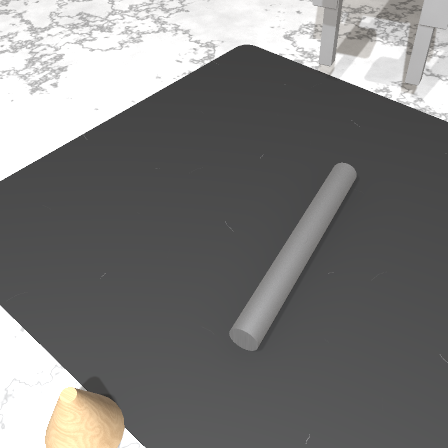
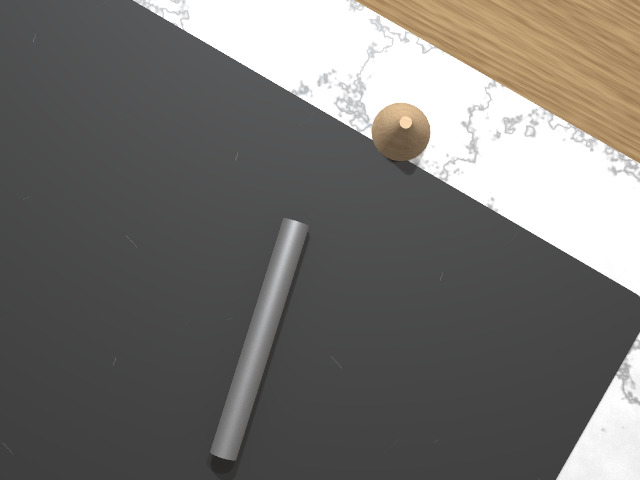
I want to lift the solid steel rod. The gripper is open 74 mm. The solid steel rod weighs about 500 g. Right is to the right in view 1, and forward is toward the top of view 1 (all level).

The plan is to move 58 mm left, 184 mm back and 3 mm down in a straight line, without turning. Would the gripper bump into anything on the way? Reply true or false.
false
